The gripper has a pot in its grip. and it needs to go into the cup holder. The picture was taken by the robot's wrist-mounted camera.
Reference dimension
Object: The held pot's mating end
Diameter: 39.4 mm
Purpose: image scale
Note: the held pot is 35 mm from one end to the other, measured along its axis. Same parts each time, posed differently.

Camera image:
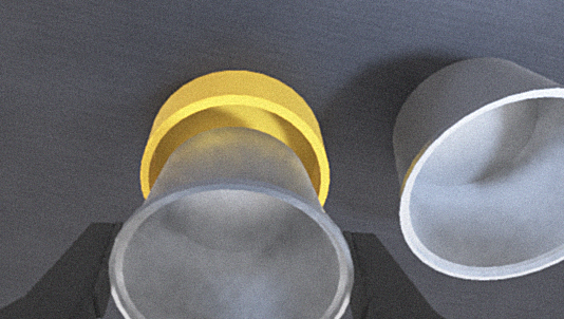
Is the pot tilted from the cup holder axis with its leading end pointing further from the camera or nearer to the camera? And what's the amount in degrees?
0°

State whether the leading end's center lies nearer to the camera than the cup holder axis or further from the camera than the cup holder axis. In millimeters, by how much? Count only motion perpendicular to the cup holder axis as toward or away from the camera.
0 mm

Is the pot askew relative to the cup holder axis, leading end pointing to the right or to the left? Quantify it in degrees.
0°

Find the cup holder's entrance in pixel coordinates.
[234, 185]

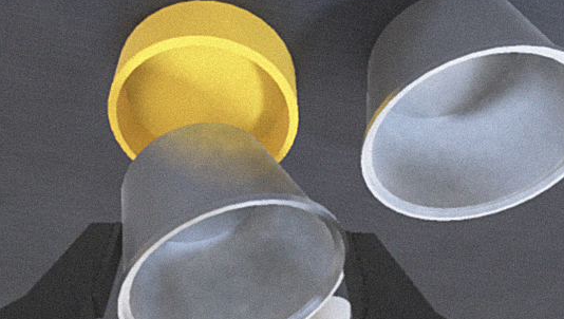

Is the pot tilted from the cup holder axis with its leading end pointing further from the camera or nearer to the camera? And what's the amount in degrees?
further, 7°

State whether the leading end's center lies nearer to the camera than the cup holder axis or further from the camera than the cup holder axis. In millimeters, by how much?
further, 7 mm

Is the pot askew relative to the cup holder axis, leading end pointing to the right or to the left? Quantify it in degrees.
left, 18°

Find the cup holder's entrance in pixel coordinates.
[203, 124]

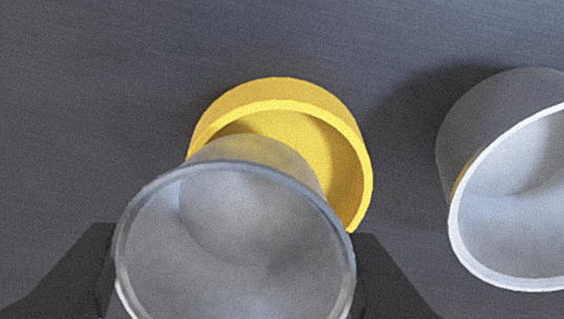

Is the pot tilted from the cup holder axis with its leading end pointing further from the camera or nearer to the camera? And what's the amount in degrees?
further, 6°

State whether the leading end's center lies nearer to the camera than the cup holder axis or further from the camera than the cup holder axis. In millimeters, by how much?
further, 2 mm

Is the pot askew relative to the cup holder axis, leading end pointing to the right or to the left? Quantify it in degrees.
right, 5°

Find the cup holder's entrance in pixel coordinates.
[275, 192]

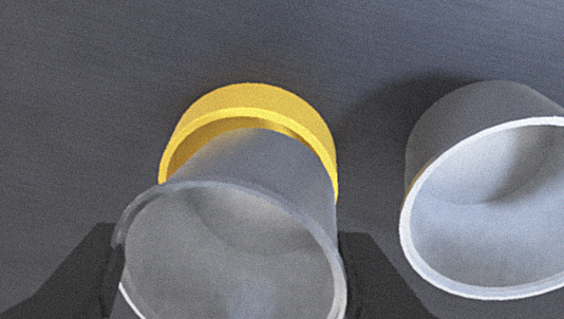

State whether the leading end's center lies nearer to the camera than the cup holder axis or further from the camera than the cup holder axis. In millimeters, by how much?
nearer, 6 mm

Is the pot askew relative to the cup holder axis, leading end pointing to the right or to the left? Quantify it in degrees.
right, 8°

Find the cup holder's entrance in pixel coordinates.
[246, 192]

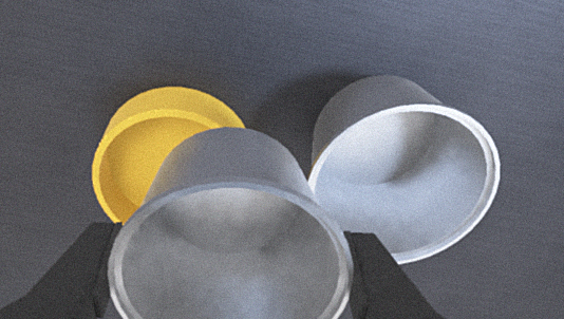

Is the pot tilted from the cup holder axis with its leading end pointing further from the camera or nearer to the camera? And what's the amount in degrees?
further, 1°

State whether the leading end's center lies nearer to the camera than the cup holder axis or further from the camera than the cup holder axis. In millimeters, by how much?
nearer, 14 mm

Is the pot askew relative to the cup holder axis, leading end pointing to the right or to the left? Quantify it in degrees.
left, 1°

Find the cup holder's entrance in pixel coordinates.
[173, 186]

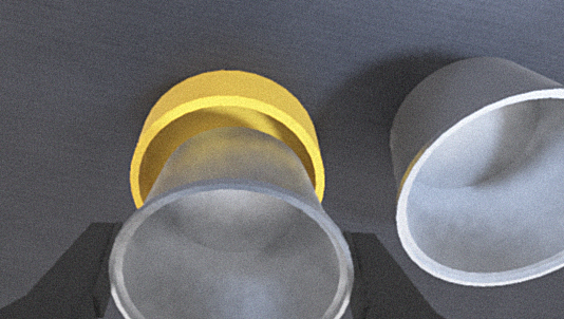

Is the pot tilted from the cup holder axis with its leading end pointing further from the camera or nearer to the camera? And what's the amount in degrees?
0°

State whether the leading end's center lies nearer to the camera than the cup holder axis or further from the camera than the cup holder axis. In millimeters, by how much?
further, 1 mm

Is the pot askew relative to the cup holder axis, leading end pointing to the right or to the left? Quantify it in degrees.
0°

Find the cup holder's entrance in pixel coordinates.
[226, 189]

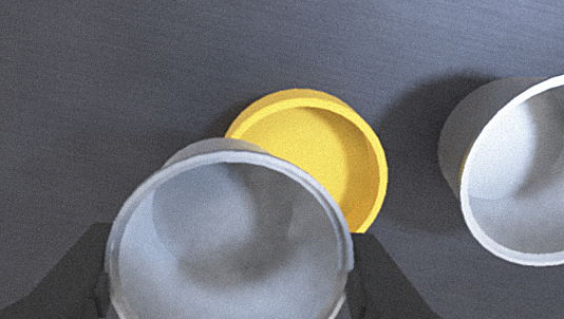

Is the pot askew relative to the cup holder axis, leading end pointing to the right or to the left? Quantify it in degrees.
left, 5°

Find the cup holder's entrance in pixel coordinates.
[300, 185]
